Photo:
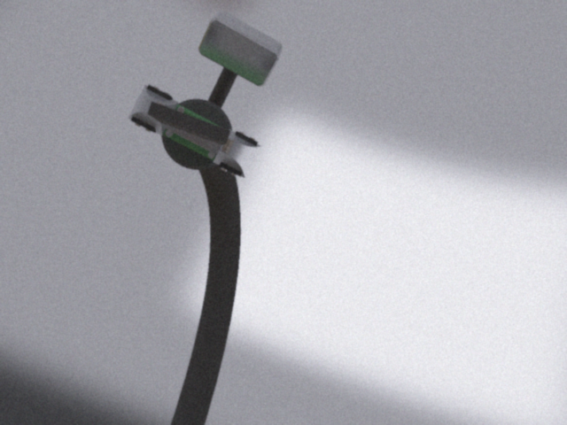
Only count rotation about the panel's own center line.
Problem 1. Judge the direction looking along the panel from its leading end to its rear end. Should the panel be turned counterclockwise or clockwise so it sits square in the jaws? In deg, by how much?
clockwise, 7°

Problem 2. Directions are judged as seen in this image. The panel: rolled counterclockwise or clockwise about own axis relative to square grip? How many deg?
counterclockwise, 7°

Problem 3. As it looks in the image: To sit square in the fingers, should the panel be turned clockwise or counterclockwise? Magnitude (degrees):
clockwise, 7°
